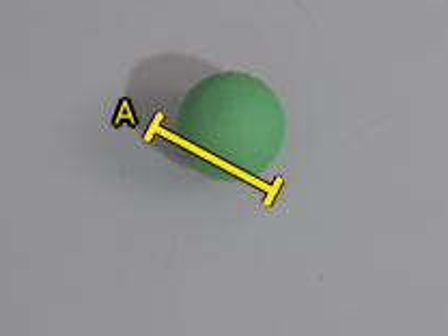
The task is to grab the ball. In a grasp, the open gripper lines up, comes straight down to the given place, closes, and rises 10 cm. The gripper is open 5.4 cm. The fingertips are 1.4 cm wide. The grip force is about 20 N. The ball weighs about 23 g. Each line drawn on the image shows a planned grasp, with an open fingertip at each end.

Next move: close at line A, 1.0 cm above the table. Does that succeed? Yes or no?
Yes
